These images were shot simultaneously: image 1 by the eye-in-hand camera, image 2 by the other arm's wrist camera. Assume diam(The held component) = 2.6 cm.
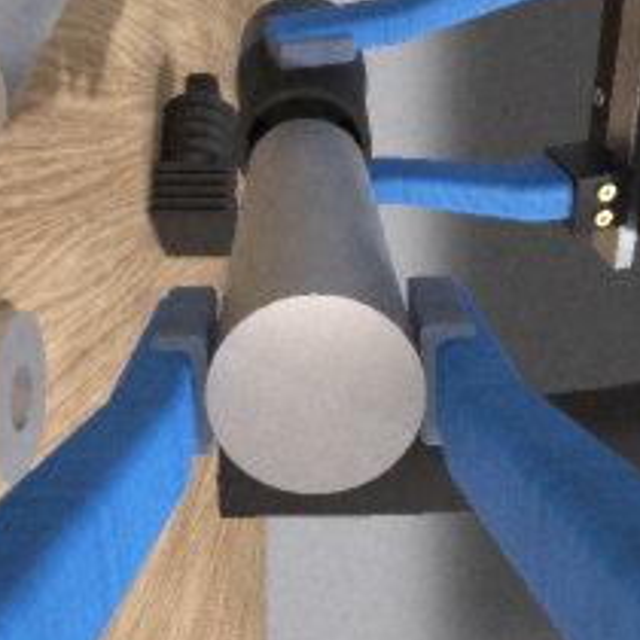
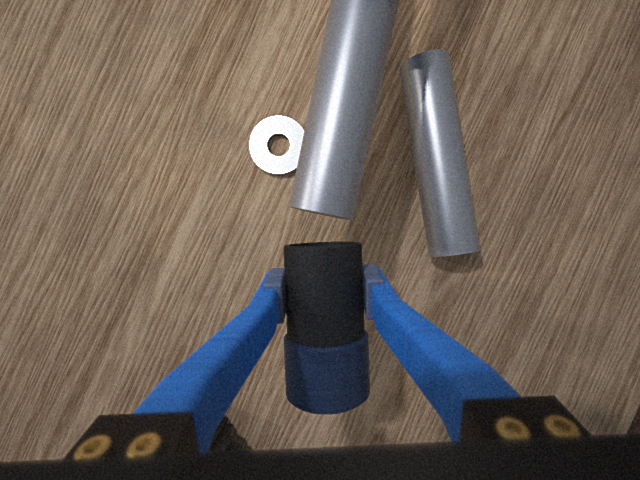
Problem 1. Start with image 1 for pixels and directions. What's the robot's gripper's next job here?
Swing the held component's tail end 14° to the far side, pivoting on its tip. Then guide it straight in.
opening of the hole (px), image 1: (303, 150)
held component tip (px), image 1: (306, 177)
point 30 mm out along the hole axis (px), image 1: (306, 218)
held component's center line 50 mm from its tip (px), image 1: (310, 252)
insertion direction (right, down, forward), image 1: [-0.03, -0.51, 0.86]
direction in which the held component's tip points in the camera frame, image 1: [-0.03, -0.29, 0.96]
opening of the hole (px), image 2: (322, 243)
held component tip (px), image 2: (320, 213)
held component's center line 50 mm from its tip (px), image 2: (347, 88)
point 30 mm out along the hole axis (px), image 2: (319, 168)
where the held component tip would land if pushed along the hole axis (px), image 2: (322, 244)
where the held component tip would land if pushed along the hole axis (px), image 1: (305, 151)
